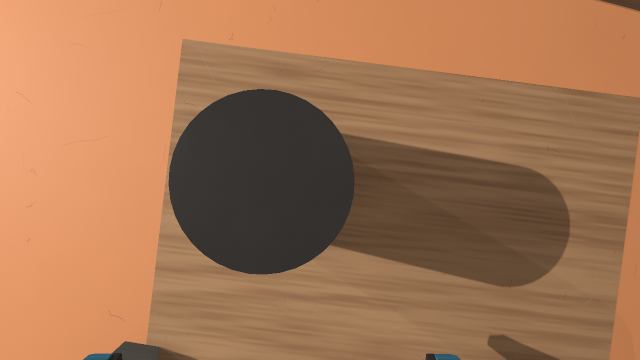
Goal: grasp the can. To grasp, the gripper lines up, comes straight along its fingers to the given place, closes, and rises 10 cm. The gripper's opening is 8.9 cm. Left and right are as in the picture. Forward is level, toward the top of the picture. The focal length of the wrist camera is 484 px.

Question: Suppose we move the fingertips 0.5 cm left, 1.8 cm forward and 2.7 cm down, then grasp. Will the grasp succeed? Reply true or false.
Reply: false

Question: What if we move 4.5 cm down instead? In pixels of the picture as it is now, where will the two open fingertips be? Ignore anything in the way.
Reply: (167, 314) and (397, 315)

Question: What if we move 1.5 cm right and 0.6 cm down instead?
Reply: (180, 351) and (468, 351)

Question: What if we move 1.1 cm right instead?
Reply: (160, 359) and (461, 359)

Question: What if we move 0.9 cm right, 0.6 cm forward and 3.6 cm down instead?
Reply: (186, 304) and (427, 305)
